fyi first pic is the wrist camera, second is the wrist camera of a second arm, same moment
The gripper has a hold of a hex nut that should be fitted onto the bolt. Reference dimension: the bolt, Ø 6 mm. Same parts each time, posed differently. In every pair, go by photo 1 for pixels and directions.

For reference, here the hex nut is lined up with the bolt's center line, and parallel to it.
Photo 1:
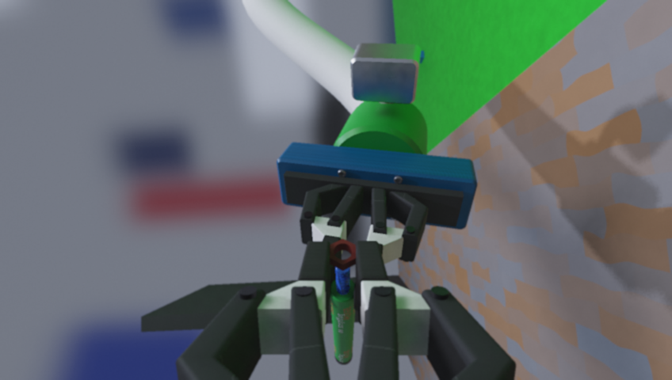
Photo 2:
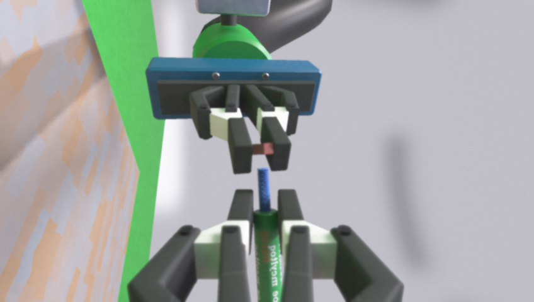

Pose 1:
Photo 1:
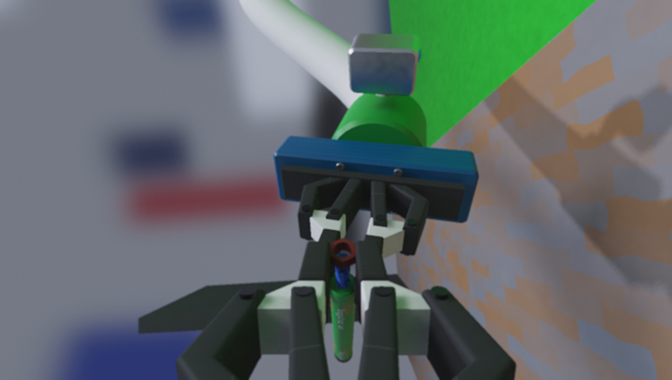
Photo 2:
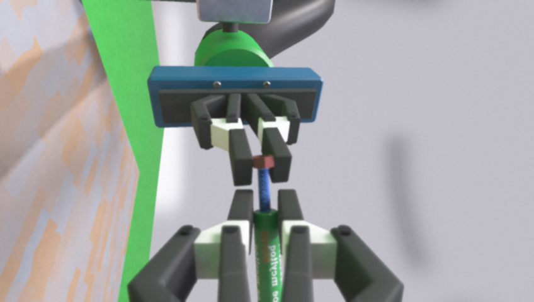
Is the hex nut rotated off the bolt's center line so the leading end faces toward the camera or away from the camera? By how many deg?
toward, 6 degrees
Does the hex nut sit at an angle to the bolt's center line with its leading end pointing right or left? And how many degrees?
left, 1 degree
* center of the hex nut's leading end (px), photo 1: x=342, y=257
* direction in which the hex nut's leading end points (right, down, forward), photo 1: [0.01, 0.74, 0.67]

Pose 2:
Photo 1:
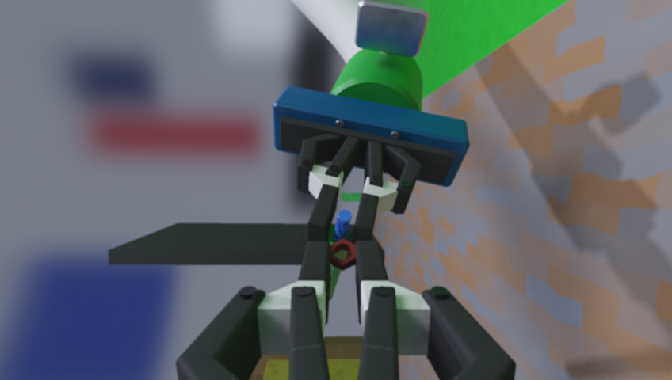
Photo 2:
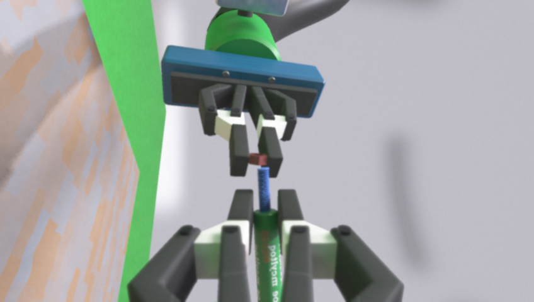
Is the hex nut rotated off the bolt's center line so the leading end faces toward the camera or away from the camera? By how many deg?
toward, 7 degrees
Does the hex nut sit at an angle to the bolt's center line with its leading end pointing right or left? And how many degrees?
right, 9 degrees
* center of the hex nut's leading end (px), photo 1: x=342, y=258
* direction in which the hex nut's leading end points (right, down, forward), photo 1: [0.02, 0.67, 0.74]

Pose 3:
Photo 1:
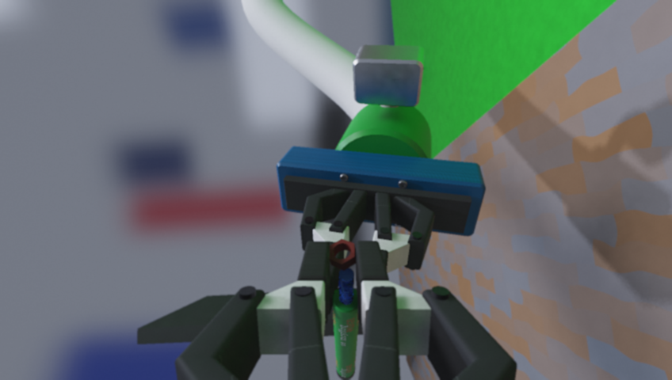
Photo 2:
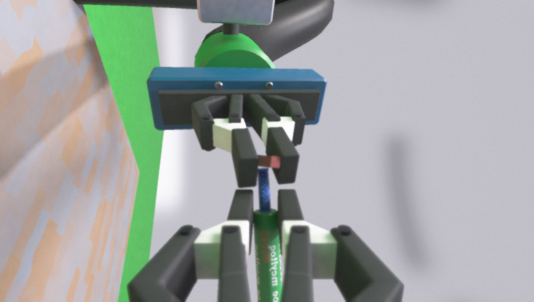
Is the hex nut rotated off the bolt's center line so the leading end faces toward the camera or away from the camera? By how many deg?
away, 1 degree
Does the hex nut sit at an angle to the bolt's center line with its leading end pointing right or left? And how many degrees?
right, 9 degrees
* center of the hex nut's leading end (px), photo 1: x=343, y=258
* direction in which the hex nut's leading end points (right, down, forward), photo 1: [0.18, 0.68, 0.71]
